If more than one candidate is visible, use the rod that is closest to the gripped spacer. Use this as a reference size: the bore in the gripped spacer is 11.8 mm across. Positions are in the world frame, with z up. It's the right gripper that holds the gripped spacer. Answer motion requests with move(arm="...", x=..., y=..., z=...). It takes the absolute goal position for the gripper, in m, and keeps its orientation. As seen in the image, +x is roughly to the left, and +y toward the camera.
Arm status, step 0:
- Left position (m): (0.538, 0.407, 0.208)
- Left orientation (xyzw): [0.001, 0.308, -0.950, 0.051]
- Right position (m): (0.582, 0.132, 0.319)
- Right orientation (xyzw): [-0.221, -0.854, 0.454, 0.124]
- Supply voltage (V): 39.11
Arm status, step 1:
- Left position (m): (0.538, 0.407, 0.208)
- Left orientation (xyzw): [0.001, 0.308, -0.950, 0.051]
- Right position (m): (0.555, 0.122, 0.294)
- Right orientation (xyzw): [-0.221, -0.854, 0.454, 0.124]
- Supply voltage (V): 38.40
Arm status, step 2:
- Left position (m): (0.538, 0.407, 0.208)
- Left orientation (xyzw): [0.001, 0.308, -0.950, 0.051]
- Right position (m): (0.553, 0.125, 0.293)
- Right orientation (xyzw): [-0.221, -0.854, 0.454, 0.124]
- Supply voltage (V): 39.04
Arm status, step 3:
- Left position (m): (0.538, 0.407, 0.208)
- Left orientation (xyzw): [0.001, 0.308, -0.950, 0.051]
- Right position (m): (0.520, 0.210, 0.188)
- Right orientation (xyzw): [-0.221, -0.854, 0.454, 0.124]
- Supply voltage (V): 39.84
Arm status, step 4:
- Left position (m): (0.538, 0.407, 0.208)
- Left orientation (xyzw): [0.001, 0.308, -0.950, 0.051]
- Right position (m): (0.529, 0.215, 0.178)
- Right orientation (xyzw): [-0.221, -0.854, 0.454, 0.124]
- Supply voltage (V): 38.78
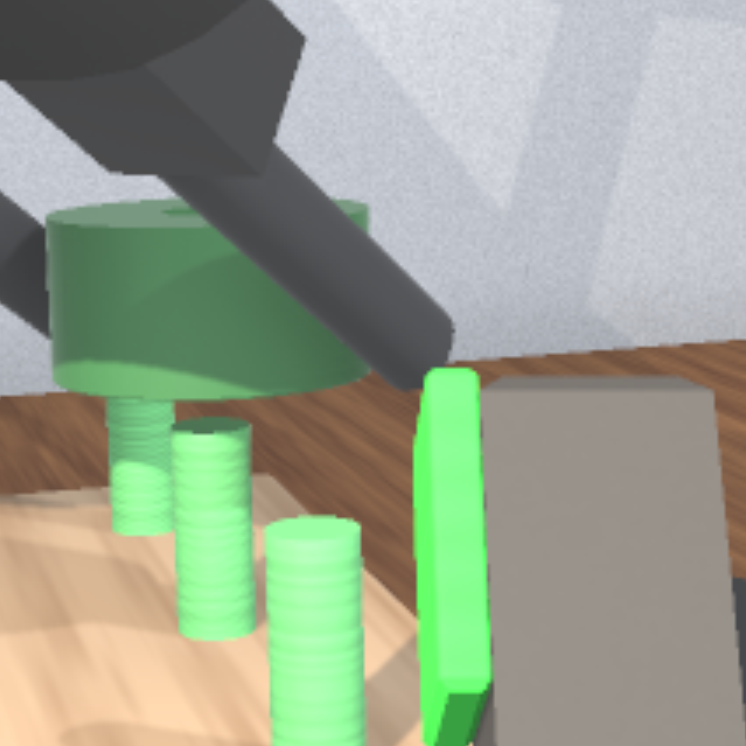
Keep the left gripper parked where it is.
move(arm="left", x=0.538, y=0.407, z=0.208)
